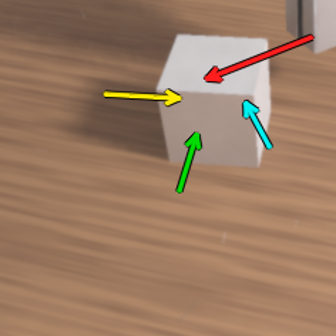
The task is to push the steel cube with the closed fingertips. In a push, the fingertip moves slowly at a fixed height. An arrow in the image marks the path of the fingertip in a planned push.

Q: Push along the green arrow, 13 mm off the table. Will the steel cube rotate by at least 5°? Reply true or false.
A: true
